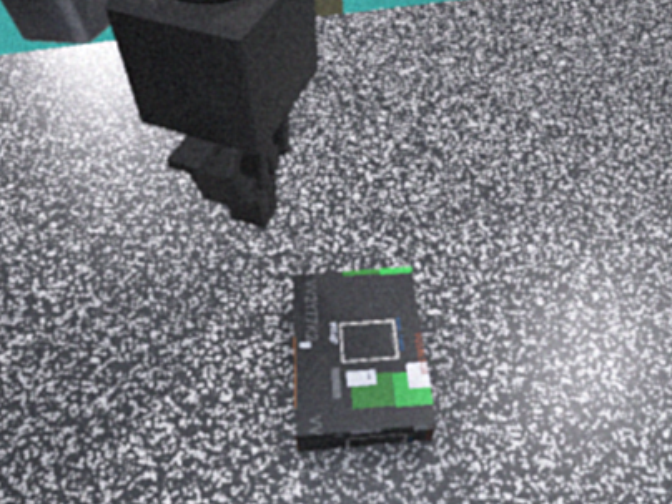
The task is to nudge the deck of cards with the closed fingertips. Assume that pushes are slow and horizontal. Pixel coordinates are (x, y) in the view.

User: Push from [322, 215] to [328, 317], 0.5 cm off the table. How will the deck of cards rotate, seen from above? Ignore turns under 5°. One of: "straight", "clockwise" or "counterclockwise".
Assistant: counterclockwise
